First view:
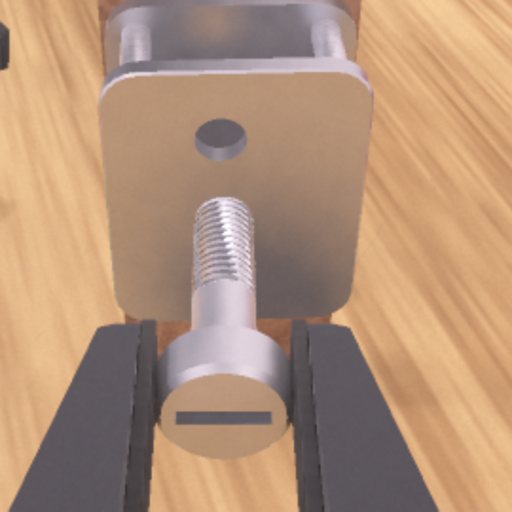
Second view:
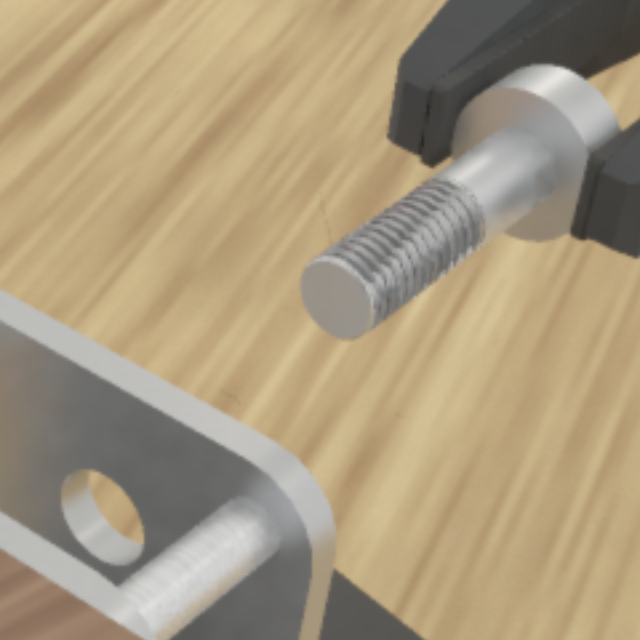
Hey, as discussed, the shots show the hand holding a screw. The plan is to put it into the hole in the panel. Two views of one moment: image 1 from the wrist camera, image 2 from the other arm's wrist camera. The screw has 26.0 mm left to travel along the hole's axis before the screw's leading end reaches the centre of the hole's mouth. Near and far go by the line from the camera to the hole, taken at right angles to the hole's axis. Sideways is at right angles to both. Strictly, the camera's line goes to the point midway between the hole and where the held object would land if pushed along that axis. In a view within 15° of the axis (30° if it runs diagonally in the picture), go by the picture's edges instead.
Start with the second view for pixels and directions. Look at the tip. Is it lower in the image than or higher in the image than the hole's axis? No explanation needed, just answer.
Higher
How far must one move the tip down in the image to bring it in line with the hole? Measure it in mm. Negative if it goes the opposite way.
3
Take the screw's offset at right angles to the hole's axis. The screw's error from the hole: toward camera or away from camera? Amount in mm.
Toward camera, 6 mm.
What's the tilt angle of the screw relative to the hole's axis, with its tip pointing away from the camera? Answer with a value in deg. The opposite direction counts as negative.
4
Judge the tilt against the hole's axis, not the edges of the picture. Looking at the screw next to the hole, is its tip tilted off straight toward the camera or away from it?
Its tip is tilted off away from the camera.
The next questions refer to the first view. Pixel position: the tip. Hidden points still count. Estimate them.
(223, 218)
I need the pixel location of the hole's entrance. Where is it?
(220, 140)
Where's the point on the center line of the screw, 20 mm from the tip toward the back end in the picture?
(223, 322)
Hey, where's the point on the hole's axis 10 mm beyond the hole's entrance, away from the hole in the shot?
(222, 180)
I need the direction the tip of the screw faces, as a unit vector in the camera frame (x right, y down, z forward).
[0.00, -0.57, 0.82]
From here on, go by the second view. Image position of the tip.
(334, 300)
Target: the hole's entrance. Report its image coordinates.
(129, 497)
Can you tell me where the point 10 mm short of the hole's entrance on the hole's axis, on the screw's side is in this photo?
(206, 441)
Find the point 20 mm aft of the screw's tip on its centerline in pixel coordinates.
(468, 203)
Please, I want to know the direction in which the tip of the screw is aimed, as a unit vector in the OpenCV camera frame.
[-0.67, 0.52, -0.53]
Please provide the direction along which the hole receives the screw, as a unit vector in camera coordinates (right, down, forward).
[-0.64, 0.49, -0.59]
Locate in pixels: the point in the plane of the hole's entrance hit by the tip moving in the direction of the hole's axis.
(141, 435)
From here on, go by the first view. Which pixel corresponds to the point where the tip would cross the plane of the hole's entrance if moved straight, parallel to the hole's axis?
(217, 106)
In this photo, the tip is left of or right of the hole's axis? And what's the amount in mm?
0 mm
